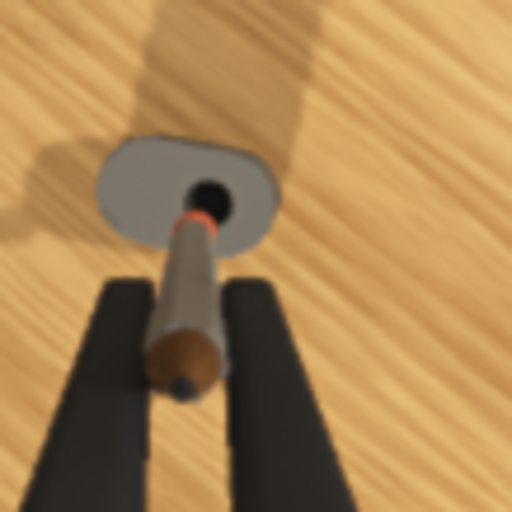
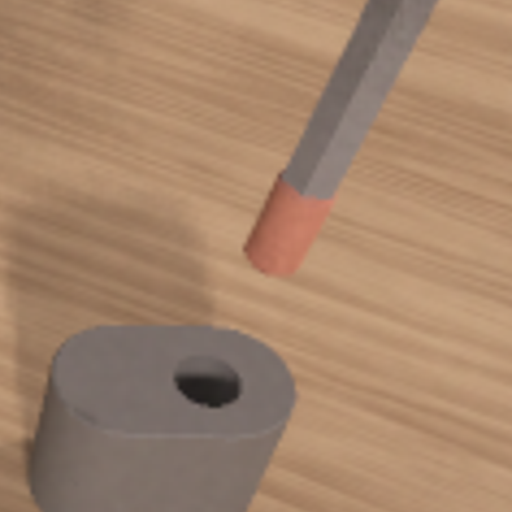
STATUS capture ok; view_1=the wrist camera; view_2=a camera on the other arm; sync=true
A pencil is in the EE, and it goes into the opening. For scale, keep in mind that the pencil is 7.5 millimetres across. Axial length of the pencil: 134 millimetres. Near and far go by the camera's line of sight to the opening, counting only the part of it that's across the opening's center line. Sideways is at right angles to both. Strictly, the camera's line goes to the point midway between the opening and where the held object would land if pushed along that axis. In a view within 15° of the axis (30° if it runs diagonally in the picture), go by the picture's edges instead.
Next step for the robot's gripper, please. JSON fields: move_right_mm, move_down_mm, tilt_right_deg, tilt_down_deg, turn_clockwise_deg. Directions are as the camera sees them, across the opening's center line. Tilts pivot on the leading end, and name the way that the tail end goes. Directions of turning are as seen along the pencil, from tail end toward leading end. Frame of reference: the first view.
{"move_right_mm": -0.2, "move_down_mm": -3.0, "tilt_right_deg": -6, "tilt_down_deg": 0, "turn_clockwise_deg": 0}
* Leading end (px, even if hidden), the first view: (194, 232)
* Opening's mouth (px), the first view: (208, 204)
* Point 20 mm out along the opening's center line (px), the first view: (197, 212)
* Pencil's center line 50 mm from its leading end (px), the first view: (192, 266)
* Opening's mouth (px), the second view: (207, 380)
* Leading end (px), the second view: (269, 261)
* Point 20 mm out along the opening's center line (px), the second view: (243, 284)
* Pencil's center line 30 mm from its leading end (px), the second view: (369, 66)
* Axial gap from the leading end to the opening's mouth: 27 mm
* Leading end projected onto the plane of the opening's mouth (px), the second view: (216, 396)
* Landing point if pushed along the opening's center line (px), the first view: (209, 219)
